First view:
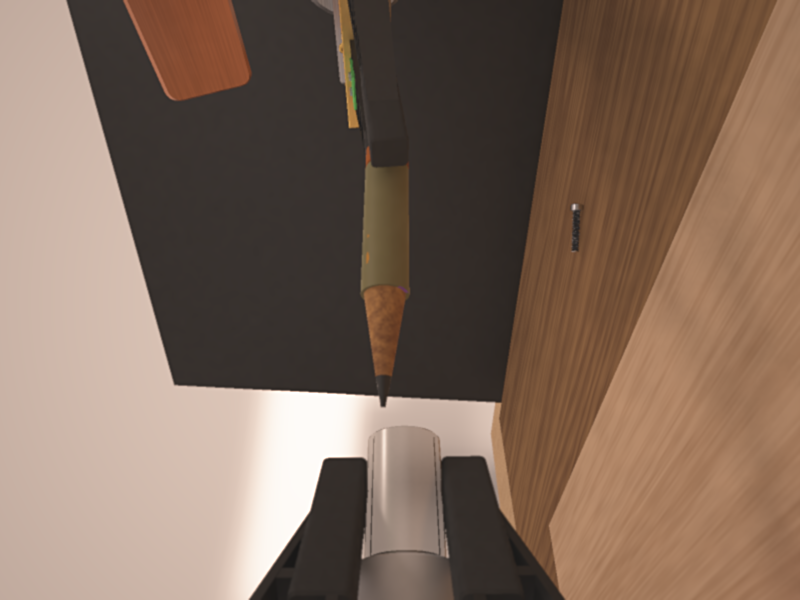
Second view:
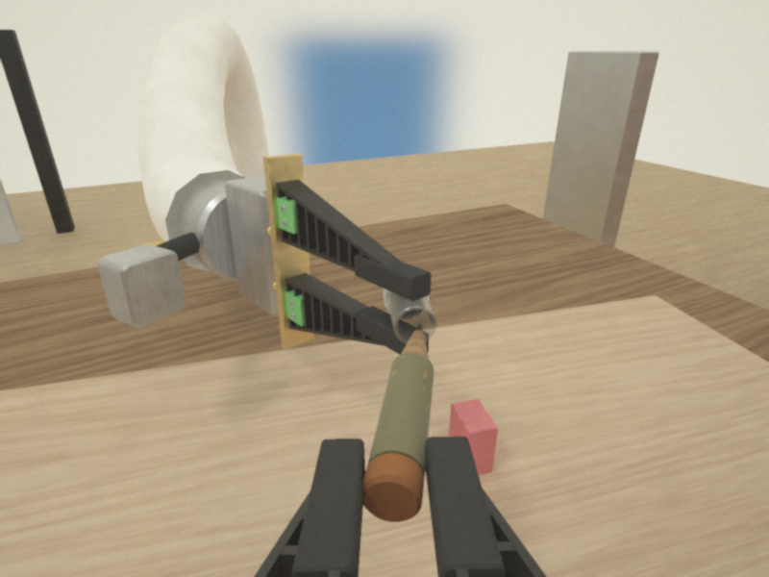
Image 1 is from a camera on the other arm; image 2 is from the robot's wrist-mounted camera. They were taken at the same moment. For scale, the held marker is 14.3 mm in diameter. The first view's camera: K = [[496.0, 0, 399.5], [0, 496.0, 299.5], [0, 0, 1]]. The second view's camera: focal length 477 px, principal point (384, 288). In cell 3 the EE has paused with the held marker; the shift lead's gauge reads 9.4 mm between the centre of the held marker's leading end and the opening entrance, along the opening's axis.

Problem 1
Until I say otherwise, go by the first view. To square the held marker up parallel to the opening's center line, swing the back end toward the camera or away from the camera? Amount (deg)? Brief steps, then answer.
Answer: Leading end at (383, 407)
50 mm back along its center line: (385, 245)
If it were straight, that would be at (385, 267)
The difference has a component of 25.0 px toward the camera
At about 2.17 px/mm, that's 25.0 / 2.17 = 11.5 mm
Its back end leans asin(11.5 / 50) = 13° that way, so its leading end points away from the camera
Answer: Away, 13°

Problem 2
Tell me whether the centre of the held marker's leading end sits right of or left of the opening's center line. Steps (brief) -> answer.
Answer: Leading end at (383, 407), opening at (403, 440)
Gap along the axis ≈ 9.4 mm
Pushed straight in, it lands at (382, 441)
Its miss has a component of 21.3 px left
Scale that way ≈ 3.95 px/mm
Offset = 21.3 / 3.95 = 5.4 mm
Answer: Left

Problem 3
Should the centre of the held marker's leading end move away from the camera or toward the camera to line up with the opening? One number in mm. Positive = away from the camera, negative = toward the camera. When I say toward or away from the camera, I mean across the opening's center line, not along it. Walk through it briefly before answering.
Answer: The first view: leading end at (383, 407), opening at (403, 440)
The second view: leading end at (420, 325), opening at (415, 326)
Let g be the gap along the axis, d the offset away from the first view's camera, and s the offset to the right in the first view
s ≈ -5.4 mm
In the first view it looks 8.6 mm out along the axis: 0.92 g - 0.39 d - 0.01 s = 8.6
In the second view it looks 1.9 mm across the axis (right is positive): 0.96 d - 0.27 s = 1.9
Solving: g = 9.5 mm, d = 0.5 mm
Answer: -0.5

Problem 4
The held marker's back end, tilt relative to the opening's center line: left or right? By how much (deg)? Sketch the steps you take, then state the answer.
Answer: Leading end at (383, 407)
50 mm back along its center line: (385, 245)
If it were straight, that would be at (385, 267)
The difference has a component of 0.8 px right
At about 3.14 px/mm, that's 0.8 / 3.14 = 0.3 mm
Its back end leans asin(0.3 / 50) = 0° that way
Answer: 0°
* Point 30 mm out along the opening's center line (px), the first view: (402, 341)
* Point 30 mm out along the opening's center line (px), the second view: (427, 364)
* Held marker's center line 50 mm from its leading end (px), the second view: (407, 401)
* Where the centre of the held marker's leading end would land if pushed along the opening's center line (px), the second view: (416, 314)

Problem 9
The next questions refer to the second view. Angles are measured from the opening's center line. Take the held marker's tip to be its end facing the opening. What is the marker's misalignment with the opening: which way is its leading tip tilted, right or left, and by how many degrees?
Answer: Right, 13 degrees

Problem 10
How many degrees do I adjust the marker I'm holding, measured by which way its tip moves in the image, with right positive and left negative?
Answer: -13°
